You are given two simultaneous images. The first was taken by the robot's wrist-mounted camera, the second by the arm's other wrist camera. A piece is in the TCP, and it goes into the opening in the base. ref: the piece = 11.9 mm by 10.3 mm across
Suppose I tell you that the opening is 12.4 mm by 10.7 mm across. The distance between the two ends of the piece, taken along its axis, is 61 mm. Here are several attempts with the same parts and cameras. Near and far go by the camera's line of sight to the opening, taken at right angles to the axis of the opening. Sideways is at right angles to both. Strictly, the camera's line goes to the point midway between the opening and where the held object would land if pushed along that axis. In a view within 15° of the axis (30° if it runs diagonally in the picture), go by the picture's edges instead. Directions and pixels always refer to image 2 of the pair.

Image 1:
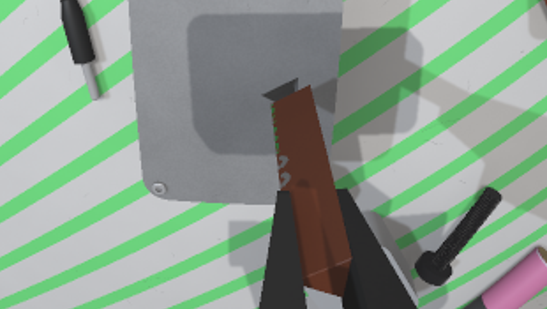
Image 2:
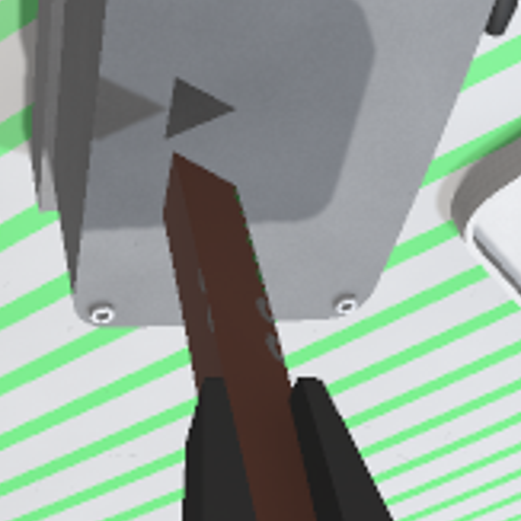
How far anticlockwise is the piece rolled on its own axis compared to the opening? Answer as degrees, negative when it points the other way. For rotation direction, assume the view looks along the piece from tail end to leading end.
0
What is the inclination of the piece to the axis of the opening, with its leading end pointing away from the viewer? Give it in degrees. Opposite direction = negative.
5
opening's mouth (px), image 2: (192, 109)
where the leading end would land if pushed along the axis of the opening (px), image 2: (173, 129)
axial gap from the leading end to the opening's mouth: 12 mm

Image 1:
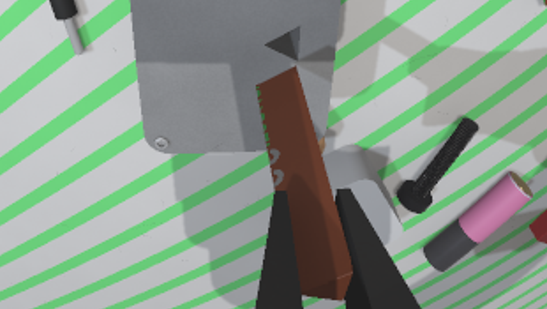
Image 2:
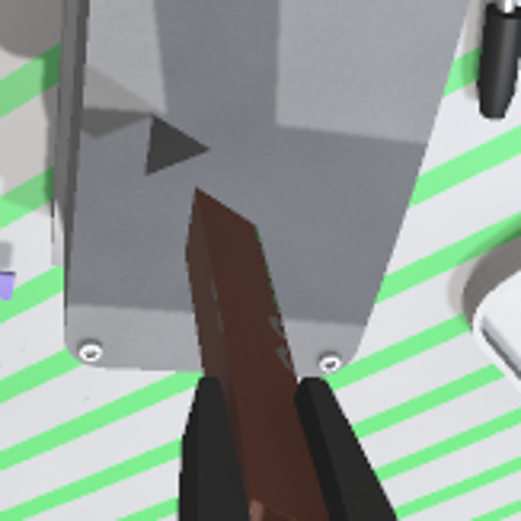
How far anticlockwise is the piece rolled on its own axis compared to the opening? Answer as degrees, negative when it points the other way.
0
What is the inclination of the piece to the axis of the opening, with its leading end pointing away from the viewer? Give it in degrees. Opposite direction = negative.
5
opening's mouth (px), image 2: (169, 147)
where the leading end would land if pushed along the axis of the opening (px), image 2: (196, 149)
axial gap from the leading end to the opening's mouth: 20 mm

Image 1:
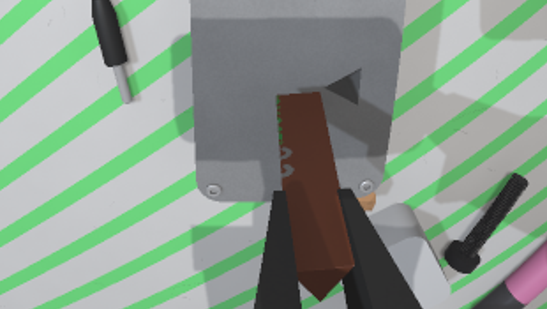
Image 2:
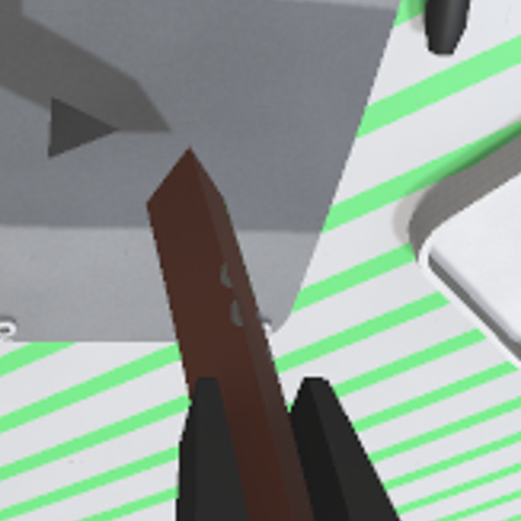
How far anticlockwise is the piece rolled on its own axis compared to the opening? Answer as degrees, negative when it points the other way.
-25
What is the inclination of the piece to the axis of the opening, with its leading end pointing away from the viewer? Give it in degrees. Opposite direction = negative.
3
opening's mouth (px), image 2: (73, 129)
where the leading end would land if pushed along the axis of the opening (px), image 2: (176, 134)
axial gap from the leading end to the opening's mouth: 11 mm

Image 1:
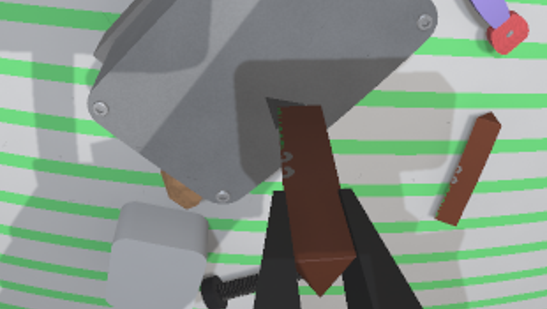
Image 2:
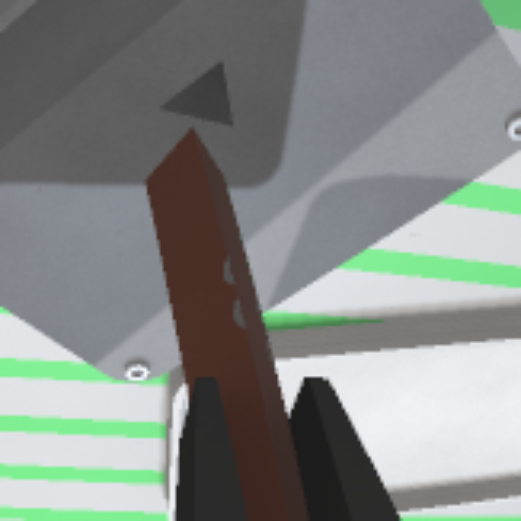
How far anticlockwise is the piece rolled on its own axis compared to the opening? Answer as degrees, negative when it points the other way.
16
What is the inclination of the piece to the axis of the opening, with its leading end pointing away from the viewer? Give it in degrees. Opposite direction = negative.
-7
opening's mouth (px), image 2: (204, 98)
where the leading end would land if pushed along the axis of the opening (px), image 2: (176, 121)
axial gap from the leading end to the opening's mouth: 10 mm

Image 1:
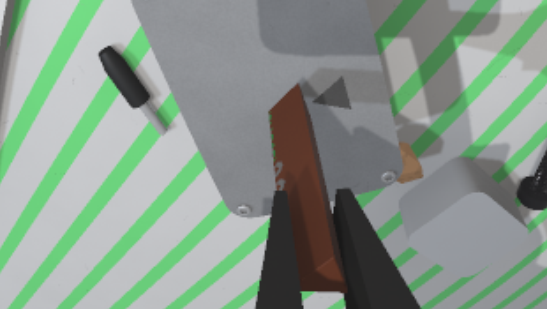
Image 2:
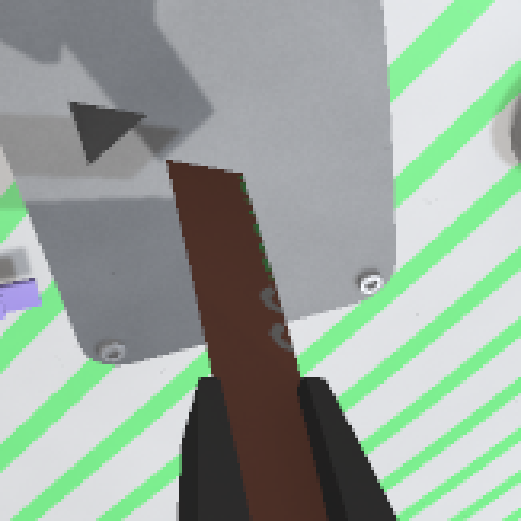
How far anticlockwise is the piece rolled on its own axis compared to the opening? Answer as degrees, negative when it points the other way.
1
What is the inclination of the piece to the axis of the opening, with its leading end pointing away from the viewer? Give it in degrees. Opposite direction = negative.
-1
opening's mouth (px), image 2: (101, 127)
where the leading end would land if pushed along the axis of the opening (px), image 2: (183, 147)
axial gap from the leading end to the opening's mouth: 9 mm

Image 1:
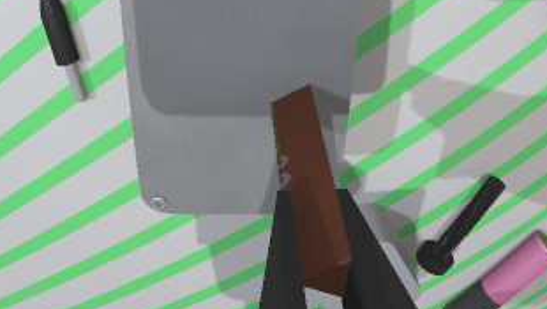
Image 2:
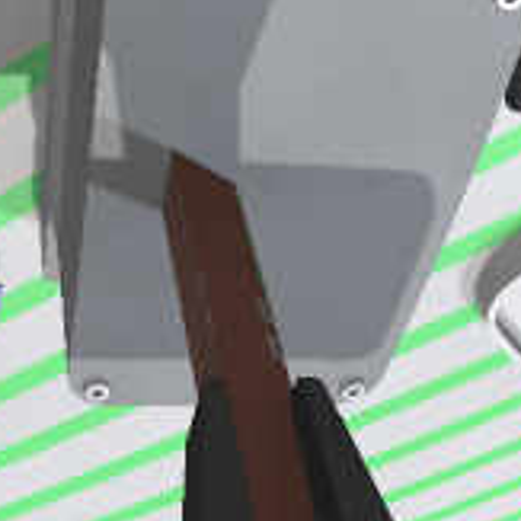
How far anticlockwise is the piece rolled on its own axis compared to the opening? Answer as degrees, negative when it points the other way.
0
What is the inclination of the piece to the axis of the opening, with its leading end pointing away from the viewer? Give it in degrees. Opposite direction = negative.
0
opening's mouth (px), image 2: (190, 182)
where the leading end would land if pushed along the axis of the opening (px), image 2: (190, 182)
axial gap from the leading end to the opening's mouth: 0 mm
